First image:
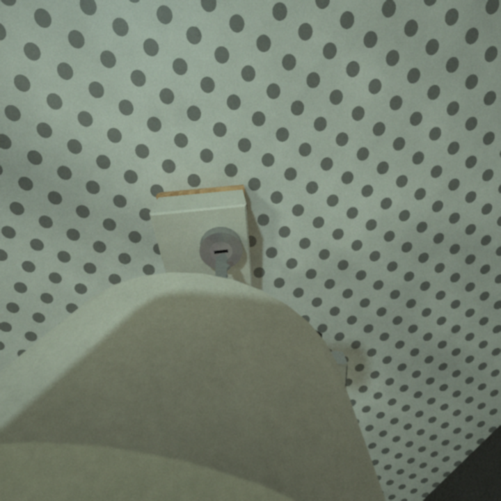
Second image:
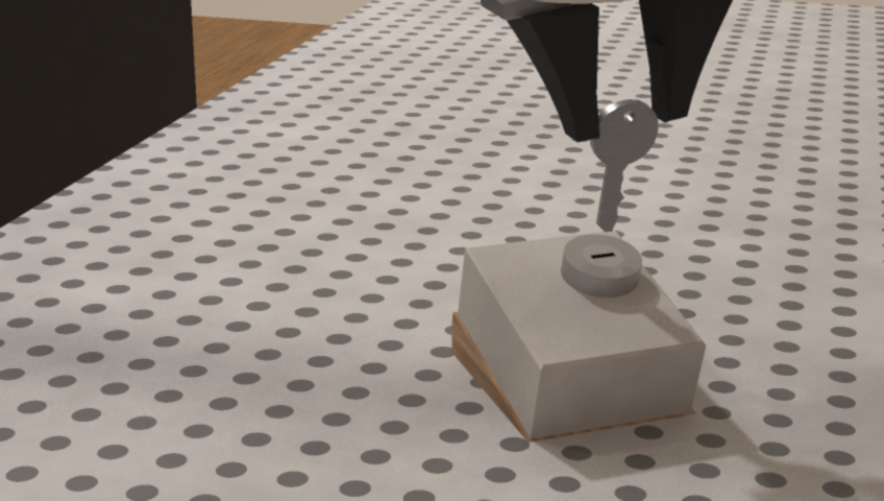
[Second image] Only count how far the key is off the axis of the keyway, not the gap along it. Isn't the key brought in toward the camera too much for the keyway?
No

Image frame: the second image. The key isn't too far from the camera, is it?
Yes, it is.

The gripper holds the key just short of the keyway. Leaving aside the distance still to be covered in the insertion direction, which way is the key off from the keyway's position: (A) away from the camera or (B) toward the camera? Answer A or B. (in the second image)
A
